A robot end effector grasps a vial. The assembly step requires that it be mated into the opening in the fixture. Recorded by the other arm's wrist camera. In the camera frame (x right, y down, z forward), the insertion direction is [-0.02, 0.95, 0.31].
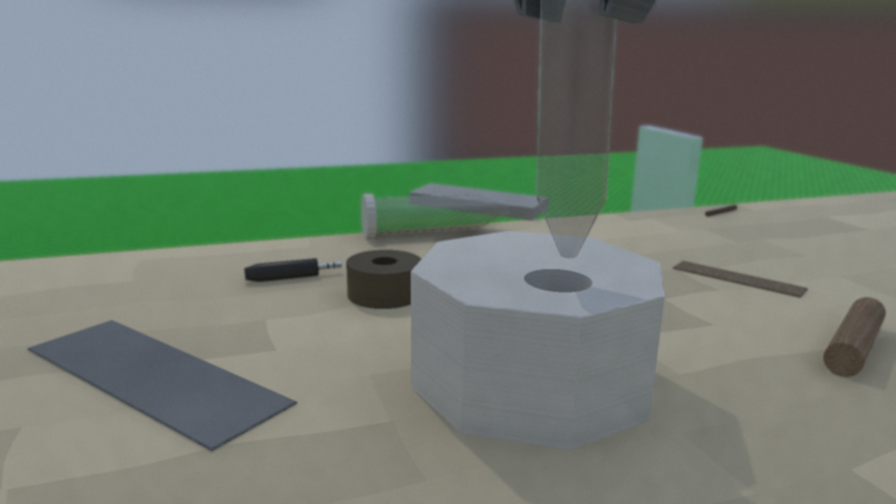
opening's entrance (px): [558, 280]
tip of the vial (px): [568, 255]
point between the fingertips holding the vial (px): [578, 19]
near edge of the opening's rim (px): [556, 292]
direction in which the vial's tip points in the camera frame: [0.03, 0.93, 0.36]
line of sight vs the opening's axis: 70 degrees
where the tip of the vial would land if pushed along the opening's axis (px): [566, 280]
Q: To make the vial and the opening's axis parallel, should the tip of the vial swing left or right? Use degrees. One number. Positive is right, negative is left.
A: -2
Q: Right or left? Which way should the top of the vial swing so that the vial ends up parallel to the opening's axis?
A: right
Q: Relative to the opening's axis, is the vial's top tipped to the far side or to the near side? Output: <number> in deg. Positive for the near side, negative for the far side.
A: 3
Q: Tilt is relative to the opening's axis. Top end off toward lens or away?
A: toward
